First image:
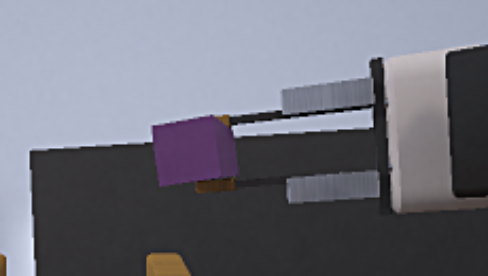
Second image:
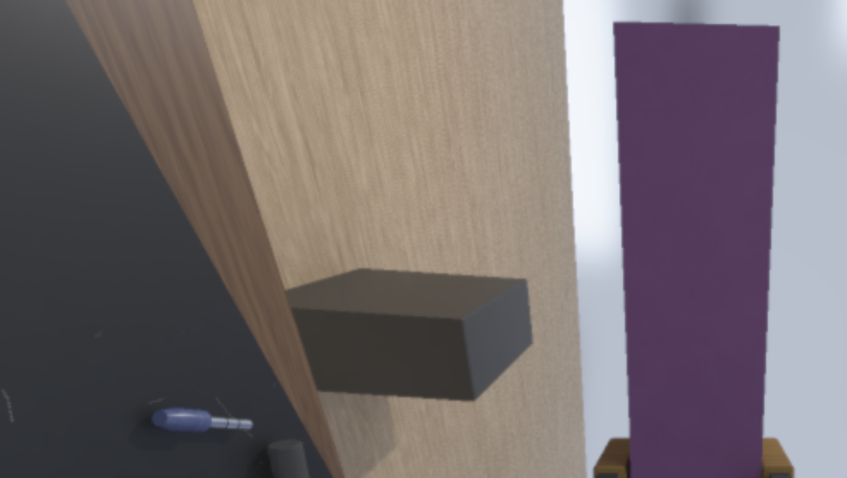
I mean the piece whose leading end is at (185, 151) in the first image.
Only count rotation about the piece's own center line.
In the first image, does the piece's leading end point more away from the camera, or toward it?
toward
